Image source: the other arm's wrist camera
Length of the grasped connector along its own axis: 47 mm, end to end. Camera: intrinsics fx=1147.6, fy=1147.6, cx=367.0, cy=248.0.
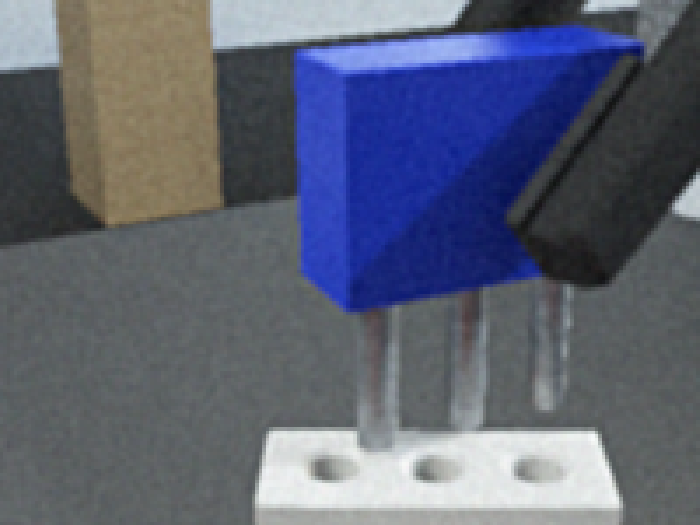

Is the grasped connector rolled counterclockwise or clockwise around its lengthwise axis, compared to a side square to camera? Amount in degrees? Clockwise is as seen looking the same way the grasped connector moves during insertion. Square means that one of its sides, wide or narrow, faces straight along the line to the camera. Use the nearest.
Counterclockwise, 31°
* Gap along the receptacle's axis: 1 mm
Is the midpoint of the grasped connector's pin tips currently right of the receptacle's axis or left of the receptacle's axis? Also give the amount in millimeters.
Right, 3 mm
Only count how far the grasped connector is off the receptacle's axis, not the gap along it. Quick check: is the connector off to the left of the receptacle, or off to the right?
It's off to the right.
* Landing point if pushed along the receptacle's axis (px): x=463, y=429
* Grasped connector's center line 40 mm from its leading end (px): x=471, y=104
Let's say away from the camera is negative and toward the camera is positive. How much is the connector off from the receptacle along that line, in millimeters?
-9 mm
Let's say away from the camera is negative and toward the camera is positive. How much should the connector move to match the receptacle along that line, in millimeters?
+9 mm
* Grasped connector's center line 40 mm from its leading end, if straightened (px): x=473, y=104
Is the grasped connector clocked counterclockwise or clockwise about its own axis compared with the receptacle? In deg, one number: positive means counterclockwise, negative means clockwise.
26
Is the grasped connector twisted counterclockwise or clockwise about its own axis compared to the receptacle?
Counterclockwise
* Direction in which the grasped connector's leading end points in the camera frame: [0.01, 0.94, 0.34]
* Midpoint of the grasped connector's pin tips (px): x=463, y=420
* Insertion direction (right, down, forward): [0.00, 0.94, 0.35]
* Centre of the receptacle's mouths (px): x=435, y=464
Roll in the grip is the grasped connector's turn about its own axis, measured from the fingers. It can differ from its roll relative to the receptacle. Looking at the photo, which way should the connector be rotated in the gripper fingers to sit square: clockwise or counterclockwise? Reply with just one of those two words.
counterclockwise
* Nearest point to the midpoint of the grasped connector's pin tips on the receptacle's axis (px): x=435, y=455
